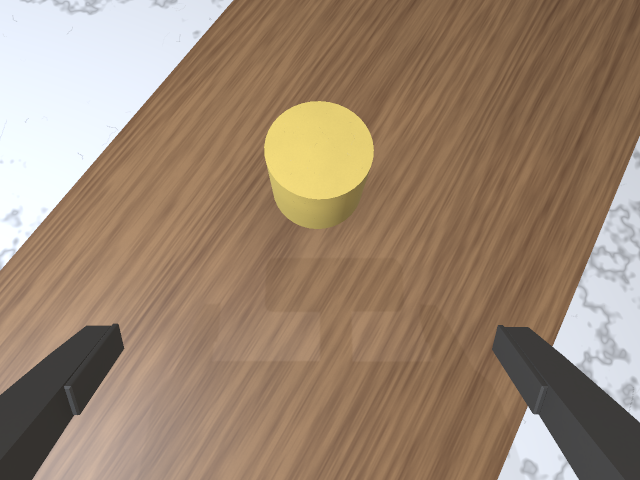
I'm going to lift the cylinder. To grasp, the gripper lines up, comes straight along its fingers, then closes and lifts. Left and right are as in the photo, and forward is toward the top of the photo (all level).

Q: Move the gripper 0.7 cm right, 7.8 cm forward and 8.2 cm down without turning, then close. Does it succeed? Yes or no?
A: No
